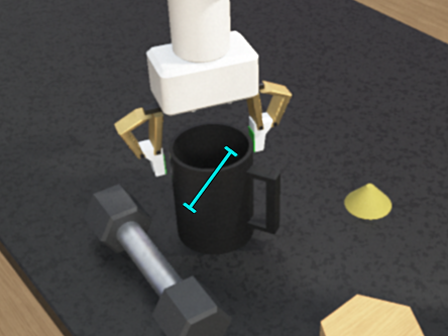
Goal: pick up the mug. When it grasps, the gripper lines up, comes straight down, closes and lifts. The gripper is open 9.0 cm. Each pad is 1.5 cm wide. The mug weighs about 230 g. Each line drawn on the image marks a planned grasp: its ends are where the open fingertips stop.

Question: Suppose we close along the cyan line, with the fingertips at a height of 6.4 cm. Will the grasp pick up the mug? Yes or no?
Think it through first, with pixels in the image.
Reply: Open fingertips: [189, 207] and [230, 151]
Way in: clear.
The fingers overlap it by 3.6 cm from their tips.
Width at the pads: 7.4 cm
Once gripped, the pads press on it head-on.
Weight: about 230 g
Center of mass: [219, 195], 0.8 cm horizontally from the middle of where it's gripped
The pads can hold that.
Answer: Yes
